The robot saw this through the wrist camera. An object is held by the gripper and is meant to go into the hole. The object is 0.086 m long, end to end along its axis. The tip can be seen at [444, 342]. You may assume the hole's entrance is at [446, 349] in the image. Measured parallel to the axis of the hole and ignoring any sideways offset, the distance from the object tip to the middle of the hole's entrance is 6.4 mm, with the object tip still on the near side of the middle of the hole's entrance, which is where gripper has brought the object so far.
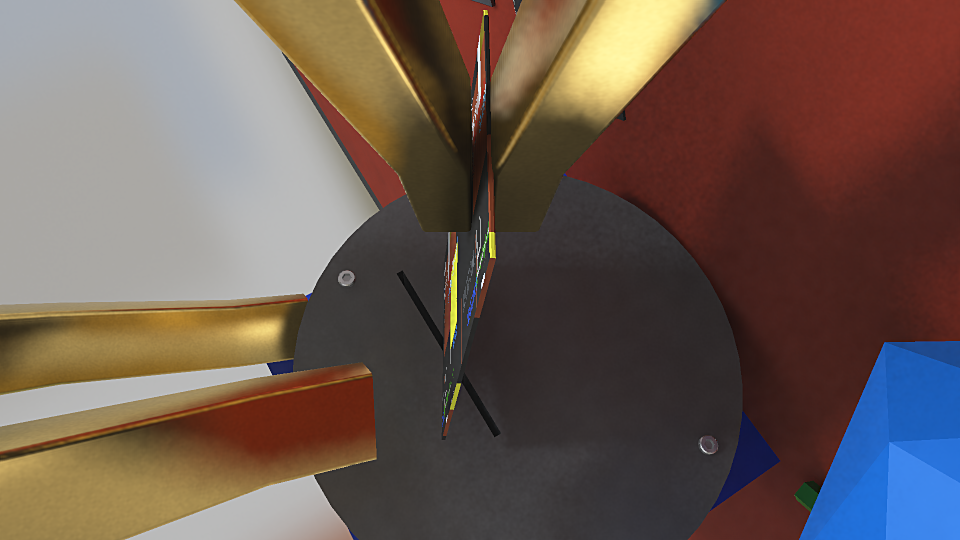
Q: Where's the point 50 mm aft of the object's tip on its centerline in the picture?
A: [465, 240]
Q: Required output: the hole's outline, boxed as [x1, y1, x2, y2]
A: [396, 271, 500, 436]
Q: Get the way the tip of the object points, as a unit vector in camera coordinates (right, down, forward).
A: [-0.13, 0.52, 0.85]
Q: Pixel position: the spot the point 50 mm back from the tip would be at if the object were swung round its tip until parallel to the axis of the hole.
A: [445, 266]
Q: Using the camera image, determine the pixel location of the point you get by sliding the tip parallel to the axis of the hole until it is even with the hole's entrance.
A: [444, 349]
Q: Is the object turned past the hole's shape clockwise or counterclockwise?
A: clockwise
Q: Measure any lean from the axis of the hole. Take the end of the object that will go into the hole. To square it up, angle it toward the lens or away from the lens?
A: Away from the lens
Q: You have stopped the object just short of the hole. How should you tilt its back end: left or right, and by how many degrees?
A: Left, 5°
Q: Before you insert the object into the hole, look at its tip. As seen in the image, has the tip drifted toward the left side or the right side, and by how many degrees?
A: The left side, 5 degrees
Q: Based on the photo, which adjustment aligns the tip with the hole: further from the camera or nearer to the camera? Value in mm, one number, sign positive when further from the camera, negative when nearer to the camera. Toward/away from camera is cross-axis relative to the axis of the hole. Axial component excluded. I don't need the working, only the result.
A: 0.0
